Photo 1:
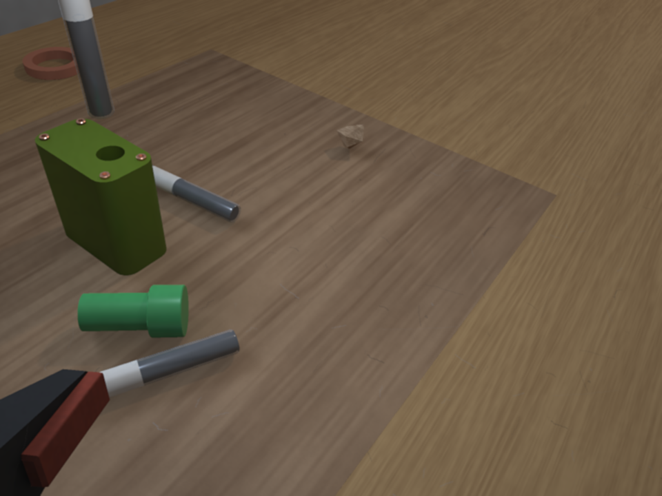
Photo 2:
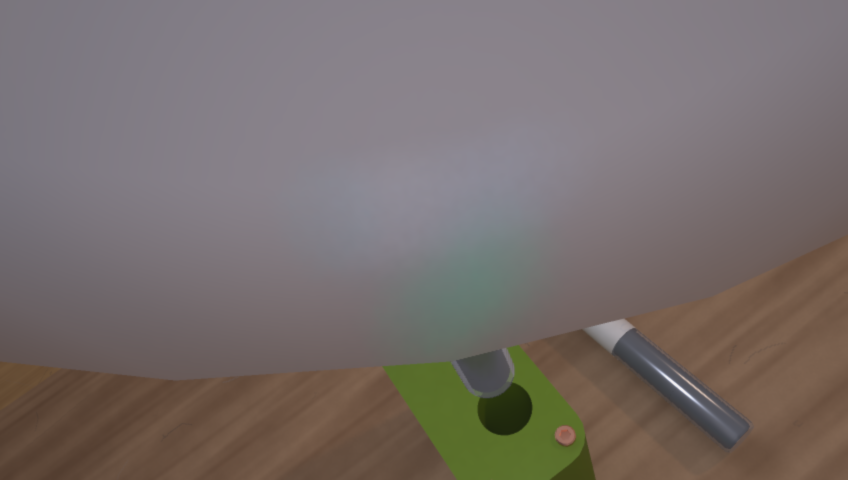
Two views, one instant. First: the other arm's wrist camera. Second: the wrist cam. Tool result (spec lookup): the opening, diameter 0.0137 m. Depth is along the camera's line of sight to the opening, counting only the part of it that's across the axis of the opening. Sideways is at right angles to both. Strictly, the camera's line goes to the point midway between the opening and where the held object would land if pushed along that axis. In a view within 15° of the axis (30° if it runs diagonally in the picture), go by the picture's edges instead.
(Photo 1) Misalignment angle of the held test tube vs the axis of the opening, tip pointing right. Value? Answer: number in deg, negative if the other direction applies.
1
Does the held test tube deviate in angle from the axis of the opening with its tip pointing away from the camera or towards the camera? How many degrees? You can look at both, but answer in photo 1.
2° towards
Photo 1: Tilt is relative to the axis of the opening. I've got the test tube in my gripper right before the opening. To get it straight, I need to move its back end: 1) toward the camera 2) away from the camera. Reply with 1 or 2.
1
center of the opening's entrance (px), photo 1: [110, 153]
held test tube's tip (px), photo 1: [101, 113]
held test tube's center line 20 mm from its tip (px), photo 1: [91, 73]
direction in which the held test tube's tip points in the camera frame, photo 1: [-0.05, 0.75, 0.66]
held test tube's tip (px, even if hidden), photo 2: [488, 373]
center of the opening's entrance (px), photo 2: [504, 407]
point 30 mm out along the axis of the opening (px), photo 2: [480, 360]
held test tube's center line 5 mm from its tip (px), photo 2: [484, 364]
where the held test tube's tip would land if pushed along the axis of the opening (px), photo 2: [505, 407]
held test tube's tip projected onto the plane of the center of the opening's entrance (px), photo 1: [110, 152]
